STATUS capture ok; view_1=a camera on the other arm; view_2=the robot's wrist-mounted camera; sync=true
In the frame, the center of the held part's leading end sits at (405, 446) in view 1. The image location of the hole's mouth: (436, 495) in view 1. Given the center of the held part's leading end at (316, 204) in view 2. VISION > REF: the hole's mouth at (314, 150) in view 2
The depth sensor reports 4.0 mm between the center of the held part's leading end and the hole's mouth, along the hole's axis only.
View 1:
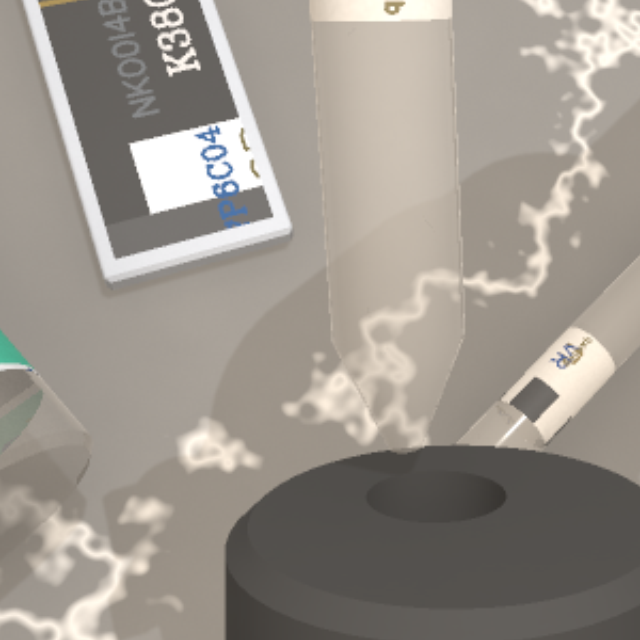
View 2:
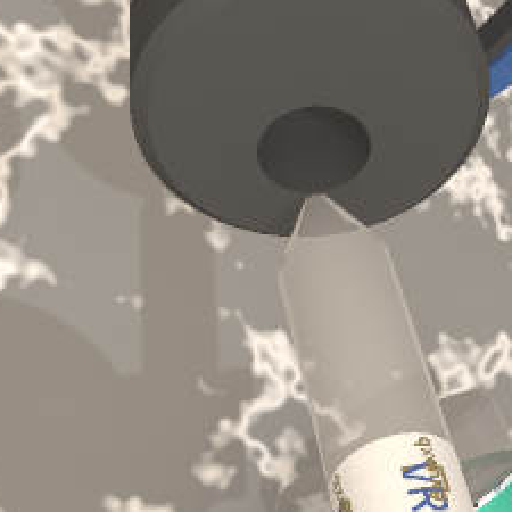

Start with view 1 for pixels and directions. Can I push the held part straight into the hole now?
Not yet. Swing the held part's tail end 4° to the right and 2° away from the viewer, pivoting on its tip. Shift the held part 4.0 mm to the right and 6.3 mm toward the viewer. Then slide it straight in.
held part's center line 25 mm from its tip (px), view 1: (394, 253)
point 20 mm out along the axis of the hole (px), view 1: (441, 335)
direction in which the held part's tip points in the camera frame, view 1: [0.01, 0.98, 0.21]
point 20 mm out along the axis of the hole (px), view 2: (328, 237)
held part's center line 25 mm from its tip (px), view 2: (349, 318)
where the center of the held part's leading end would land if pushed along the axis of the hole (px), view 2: (314, 187)
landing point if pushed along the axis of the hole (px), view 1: (404, 477)
